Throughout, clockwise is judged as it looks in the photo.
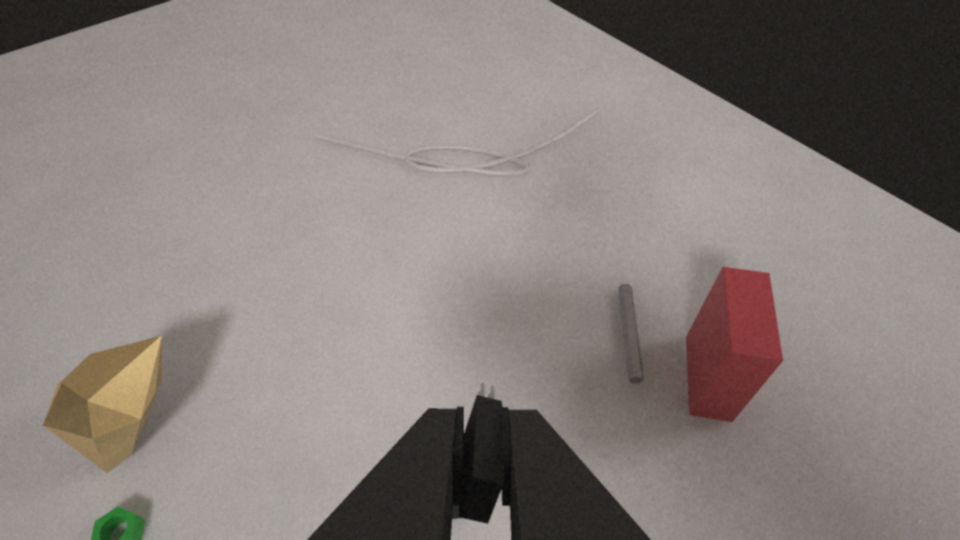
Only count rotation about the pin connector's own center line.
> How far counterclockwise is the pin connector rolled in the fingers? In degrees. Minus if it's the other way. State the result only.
-15
